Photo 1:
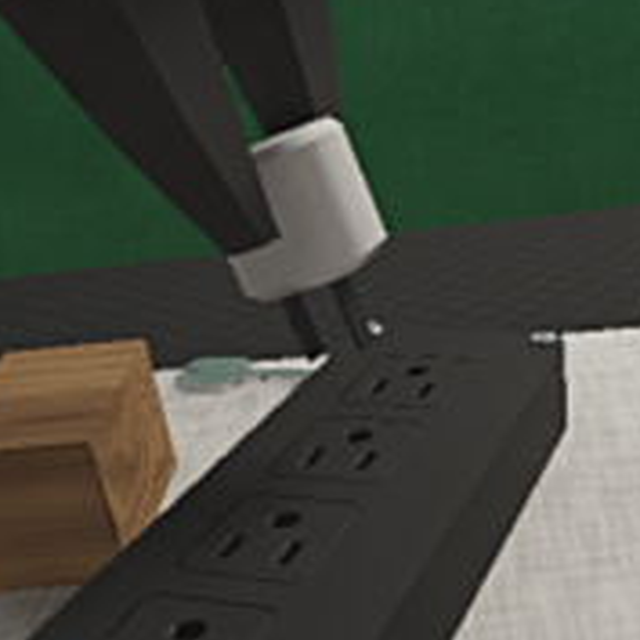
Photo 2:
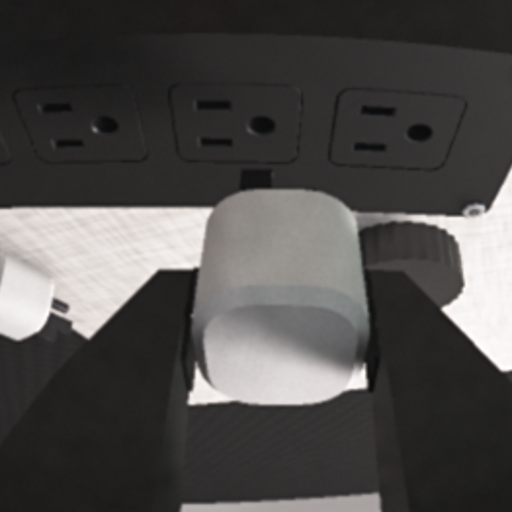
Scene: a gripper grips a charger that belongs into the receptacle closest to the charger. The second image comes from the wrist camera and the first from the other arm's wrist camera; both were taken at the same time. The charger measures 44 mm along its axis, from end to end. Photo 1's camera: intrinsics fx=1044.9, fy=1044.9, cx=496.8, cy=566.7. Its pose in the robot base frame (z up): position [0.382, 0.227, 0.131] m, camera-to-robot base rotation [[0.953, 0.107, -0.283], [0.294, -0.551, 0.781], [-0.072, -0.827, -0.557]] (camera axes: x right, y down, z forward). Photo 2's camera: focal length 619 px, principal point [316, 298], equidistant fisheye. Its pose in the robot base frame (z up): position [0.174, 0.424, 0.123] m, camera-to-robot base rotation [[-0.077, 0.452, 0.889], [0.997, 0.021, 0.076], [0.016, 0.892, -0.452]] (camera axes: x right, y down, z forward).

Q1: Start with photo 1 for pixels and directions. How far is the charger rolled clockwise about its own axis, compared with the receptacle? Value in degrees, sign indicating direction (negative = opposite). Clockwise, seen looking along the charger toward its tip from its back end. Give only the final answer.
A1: -1
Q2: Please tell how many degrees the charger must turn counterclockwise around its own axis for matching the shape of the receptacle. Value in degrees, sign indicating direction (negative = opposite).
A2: -1
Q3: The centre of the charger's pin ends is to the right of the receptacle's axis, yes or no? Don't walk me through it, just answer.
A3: yes
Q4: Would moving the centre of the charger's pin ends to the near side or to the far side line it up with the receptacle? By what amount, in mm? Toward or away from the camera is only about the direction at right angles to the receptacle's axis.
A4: near side, 10.0 mm
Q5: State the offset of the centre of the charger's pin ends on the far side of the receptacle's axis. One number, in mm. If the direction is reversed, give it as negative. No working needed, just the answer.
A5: 10.0
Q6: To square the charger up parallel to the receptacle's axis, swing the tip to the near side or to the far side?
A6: far side
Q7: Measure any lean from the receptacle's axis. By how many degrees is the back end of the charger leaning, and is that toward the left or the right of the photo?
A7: 15°, toward the left.
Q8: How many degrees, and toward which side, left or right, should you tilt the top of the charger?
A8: 15 degrees, right
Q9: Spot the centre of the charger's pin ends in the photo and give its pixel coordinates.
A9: [350, 342]
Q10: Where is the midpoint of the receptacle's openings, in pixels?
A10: [348, 447]
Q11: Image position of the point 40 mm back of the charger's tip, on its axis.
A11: [271, 162]
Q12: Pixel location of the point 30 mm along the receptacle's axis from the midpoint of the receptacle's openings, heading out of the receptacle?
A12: [326, 319]
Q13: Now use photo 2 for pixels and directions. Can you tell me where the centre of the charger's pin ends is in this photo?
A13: [281, 195]
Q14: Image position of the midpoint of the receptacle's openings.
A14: [236, 125]
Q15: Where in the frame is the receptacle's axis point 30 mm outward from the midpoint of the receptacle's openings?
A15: [227, 233]
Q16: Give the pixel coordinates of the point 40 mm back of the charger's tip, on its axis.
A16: [280, 342]
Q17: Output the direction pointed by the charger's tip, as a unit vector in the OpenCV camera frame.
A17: [-0.04, -0.73, 0.69]
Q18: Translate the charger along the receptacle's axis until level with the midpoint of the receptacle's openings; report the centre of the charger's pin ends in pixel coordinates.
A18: [283, 124]
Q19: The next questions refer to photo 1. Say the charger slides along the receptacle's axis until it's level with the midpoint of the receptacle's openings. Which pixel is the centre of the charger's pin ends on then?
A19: [364, 425]
